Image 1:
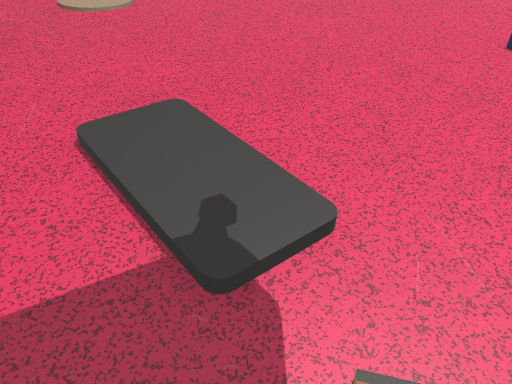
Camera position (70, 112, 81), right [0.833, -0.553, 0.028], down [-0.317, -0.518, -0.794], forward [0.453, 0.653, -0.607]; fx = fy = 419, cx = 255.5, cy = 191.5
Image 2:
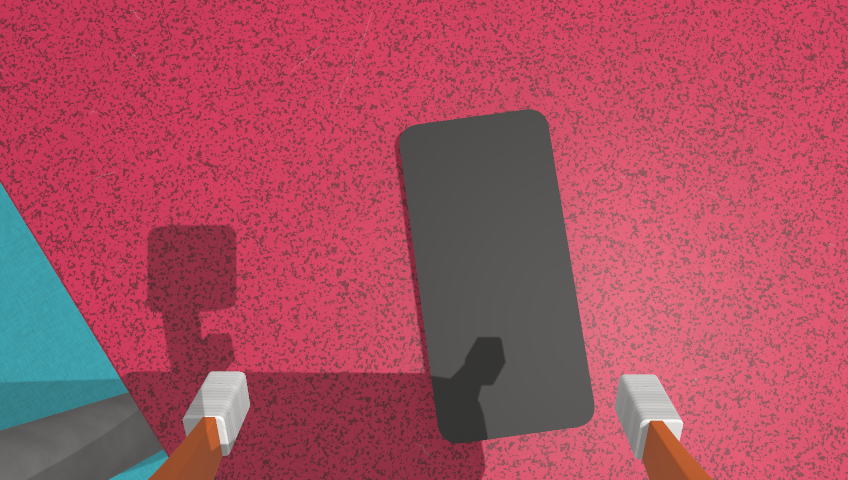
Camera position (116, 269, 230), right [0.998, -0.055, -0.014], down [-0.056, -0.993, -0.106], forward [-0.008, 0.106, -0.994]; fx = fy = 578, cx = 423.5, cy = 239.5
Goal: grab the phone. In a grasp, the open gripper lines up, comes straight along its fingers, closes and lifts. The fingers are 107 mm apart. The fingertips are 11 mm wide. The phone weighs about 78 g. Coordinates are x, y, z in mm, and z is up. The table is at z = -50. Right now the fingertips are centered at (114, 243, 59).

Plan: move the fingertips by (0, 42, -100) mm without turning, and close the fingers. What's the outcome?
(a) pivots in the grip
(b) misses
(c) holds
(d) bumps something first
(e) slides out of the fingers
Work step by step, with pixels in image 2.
Open fingertips: (314, 267) and (541, 268)
Their height above the table: 8 mm
Way in: a finger hits the phone at (561, 282).
Answer: d

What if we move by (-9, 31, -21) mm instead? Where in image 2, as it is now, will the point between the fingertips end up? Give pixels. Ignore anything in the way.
(398, 287)

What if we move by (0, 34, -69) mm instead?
(427, 281)

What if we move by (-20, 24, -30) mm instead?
(371, 309)

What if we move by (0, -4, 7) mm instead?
(432, 411)
